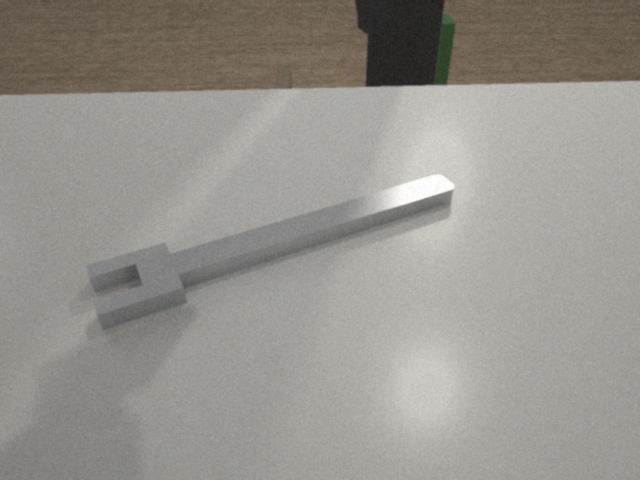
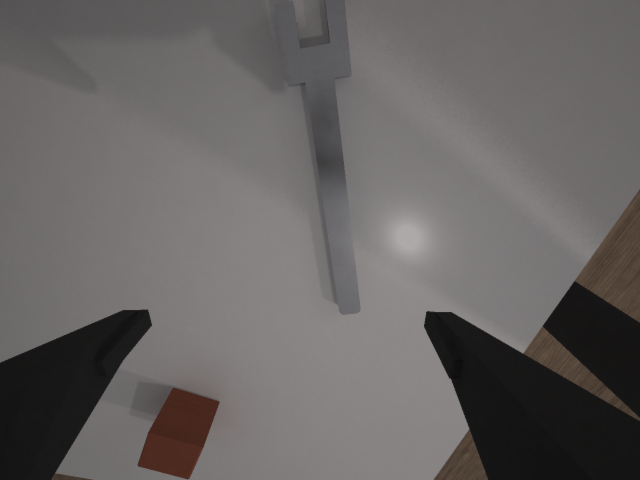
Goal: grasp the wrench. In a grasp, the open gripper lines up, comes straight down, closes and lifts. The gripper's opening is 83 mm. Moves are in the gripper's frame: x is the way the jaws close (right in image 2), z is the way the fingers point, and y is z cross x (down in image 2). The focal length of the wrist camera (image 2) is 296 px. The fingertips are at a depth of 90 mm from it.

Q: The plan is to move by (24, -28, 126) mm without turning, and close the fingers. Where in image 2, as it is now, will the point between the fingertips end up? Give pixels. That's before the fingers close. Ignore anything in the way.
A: (341, 164)

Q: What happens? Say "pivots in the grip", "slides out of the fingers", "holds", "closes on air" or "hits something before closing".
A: holds

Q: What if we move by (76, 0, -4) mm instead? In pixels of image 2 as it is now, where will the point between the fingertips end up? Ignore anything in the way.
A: (545, 326)

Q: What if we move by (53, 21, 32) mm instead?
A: (420, 313)
